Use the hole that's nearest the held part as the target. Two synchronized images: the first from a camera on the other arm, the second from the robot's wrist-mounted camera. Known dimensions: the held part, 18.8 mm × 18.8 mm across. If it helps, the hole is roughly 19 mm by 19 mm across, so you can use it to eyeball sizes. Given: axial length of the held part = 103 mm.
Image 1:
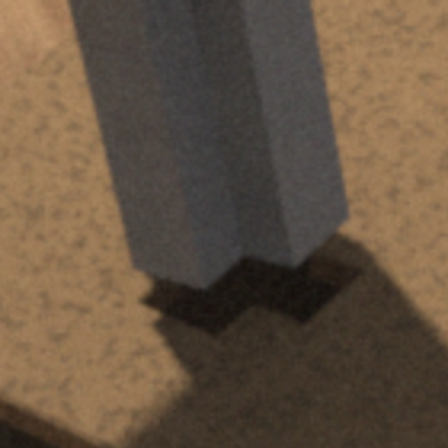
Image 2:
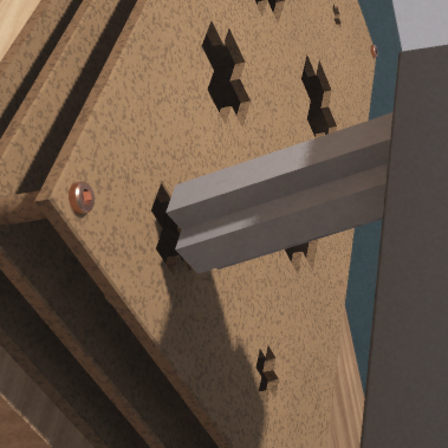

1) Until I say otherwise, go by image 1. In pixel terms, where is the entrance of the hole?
(244, 258)

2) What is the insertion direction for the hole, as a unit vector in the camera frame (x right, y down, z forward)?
[0.08, 0.62, 0.78]

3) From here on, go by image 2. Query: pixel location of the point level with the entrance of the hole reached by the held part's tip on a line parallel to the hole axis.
(176, 231)

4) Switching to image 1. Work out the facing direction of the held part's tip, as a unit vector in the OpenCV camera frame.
[0.21, 0.69, 0.69]

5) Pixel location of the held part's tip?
(236, 221)

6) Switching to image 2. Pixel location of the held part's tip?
(196, 228)

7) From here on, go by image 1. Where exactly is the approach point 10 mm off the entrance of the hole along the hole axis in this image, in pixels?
(238, 162)

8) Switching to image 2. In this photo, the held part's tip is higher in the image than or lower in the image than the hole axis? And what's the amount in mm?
0.7 mm lower

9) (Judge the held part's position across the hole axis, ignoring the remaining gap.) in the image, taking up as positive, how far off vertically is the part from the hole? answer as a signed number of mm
-0.7 mm

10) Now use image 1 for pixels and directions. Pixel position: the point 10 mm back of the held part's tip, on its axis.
(214, 117)

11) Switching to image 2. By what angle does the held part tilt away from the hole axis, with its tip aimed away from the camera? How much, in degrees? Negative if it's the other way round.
+7

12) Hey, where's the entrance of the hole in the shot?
(176, 227)

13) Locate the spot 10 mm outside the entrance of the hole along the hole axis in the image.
(221, 220)

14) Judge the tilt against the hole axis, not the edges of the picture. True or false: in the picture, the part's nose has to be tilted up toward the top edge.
True

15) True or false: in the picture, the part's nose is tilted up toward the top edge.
False

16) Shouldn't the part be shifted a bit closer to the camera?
No

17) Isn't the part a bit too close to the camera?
Yes

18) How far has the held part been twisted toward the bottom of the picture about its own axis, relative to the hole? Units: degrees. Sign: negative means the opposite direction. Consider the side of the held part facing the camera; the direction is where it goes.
0

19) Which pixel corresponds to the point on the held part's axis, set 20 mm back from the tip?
(280, 201)

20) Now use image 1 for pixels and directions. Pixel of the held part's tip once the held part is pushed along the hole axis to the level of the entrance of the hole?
(239, 264)
